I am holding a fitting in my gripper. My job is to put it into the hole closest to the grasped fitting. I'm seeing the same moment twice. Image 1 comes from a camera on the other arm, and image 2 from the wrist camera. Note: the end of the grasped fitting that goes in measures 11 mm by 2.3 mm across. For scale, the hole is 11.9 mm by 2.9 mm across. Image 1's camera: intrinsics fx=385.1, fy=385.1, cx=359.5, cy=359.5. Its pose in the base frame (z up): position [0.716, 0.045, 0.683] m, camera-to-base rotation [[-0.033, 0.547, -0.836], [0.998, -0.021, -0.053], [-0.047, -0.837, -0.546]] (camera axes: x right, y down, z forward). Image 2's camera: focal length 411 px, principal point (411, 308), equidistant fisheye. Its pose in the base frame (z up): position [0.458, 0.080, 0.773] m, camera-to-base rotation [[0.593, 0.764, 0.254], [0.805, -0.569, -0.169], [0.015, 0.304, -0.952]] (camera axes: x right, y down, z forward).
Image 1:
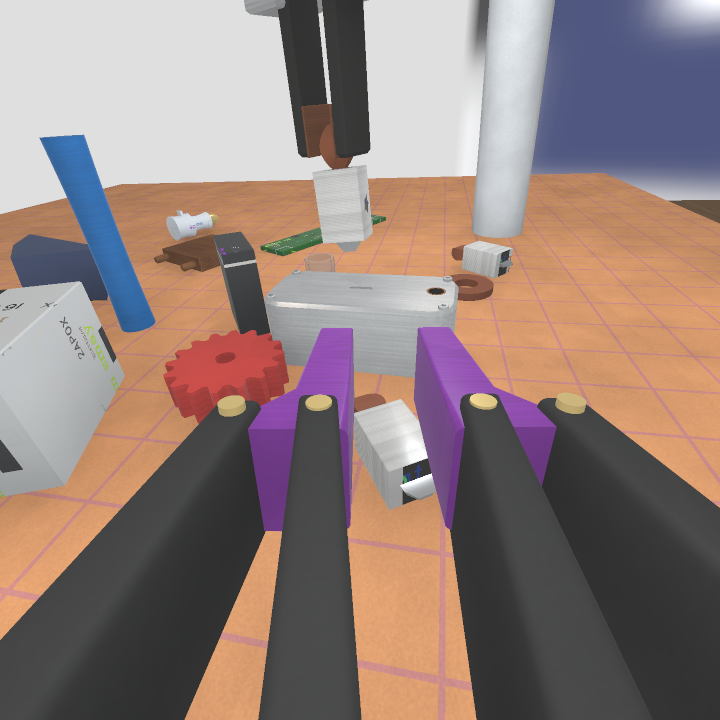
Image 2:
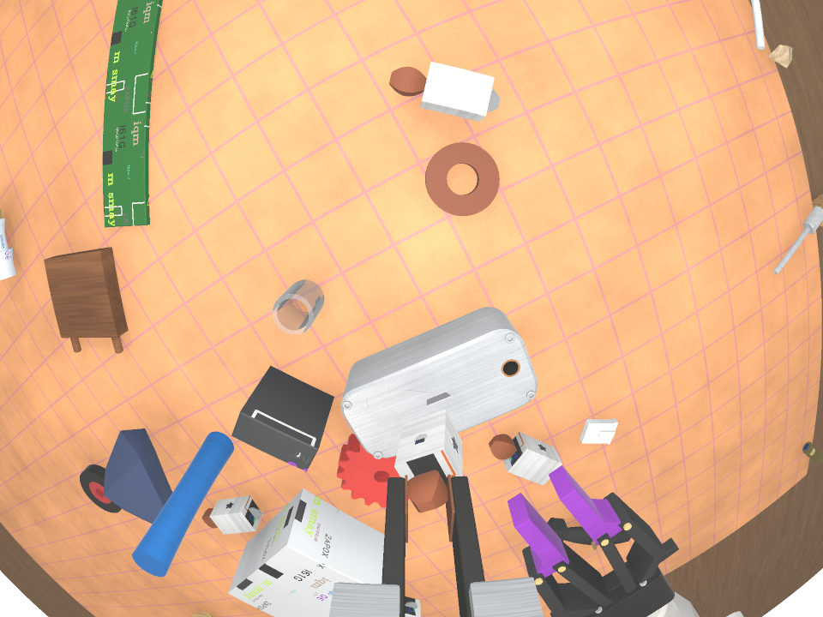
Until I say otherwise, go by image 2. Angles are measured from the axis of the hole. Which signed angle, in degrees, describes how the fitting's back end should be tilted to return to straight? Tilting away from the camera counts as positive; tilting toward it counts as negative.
+3°

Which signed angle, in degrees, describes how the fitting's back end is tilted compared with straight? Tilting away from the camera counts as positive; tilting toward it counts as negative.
-3°

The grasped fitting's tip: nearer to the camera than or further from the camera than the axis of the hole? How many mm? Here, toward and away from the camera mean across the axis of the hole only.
2 mm further

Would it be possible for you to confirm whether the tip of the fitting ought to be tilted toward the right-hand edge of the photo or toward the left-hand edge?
It ought to be tilted toward the left-hand edge.
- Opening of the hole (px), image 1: (360, 287)
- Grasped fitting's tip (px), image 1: (350, 251)
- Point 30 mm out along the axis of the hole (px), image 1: (357, 222)
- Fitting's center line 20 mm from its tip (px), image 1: (344, 204)
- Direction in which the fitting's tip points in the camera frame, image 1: [0.11, 0.88, 0.47]
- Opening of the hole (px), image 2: (437, 398)
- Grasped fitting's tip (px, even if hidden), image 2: (433, 425)
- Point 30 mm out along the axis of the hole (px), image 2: (443, 437)
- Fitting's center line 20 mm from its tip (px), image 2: (430, 453)
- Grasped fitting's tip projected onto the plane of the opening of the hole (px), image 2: (431, 403)
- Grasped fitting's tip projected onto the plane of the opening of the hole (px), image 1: (352, 287)
